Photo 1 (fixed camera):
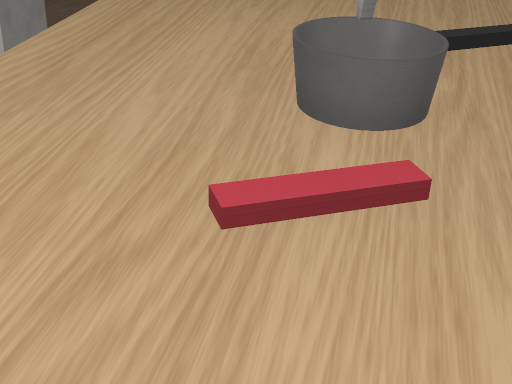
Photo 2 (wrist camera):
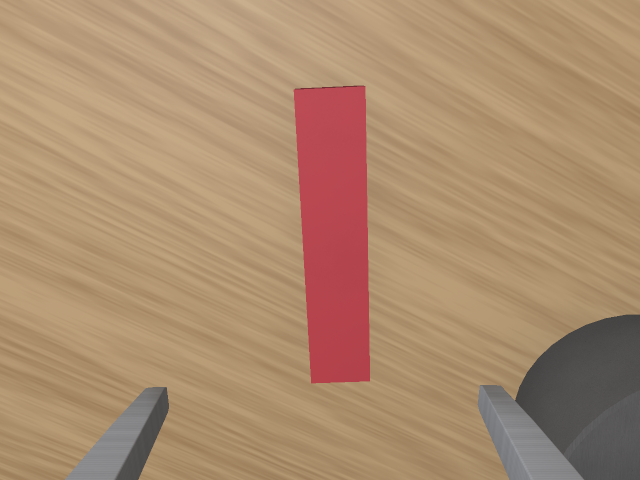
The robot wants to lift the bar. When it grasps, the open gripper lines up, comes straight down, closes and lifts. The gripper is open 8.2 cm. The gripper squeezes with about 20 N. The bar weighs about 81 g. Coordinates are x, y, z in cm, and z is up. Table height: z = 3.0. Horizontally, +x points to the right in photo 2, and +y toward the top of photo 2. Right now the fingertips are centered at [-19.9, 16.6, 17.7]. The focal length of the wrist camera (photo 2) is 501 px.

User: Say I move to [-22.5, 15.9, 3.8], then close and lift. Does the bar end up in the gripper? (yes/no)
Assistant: no

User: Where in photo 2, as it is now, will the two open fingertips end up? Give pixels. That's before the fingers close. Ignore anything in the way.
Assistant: [197, 246] and [352, 244]

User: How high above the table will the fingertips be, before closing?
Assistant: 0.8 cm

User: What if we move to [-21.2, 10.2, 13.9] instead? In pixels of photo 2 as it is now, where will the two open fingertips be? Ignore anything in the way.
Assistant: [180, 478] and [399, 477]

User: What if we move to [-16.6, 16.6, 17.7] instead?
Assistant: [294, 397] and [606, 395]
